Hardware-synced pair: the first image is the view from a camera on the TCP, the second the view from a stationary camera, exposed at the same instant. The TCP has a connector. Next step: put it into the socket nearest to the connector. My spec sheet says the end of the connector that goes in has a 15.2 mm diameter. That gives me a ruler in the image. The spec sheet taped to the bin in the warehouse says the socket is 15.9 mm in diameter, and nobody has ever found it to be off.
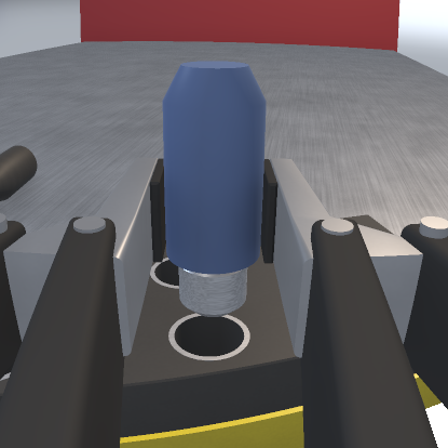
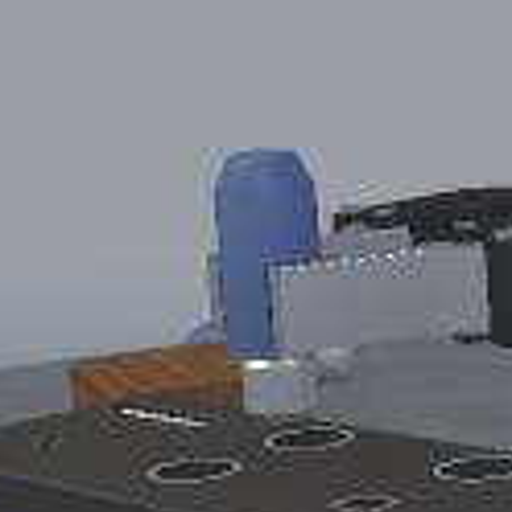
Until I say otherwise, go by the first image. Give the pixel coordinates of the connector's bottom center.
[212, 304]
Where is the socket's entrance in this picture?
[209, 334]
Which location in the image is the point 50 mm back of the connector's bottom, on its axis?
[214, 85]
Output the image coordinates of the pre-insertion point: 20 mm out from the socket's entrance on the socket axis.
[209, 258]
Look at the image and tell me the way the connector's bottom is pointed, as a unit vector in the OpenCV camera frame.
[-0.01, 0.96, 0.29]
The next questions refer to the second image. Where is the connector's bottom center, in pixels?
[283, 417]
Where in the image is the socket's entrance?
[309, 439]
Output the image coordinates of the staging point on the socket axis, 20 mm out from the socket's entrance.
[301, 343]
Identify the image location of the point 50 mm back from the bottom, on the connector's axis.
[262, 173]
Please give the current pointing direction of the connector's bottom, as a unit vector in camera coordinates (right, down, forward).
[0.08, 0.97, 0.23]
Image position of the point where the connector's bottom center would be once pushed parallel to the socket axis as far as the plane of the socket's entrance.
[285, 442]
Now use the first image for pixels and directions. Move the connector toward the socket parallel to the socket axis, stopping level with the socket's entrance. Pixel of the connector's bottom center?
[212, 322]
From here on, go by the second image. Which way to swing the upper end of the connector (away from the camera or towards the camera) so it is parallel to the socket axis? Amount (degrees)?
0°
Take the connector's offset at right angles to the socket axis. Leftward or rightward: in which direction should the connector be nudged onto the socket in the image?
Rightward
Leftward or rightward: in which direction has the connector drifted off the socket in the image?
Leftward
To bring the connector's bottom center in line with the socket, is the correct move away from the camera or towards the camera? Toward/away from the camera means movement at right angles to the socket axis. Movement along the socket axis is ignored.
Away
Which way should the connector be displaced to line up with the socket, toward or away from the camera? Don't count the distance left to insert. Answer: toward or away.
away
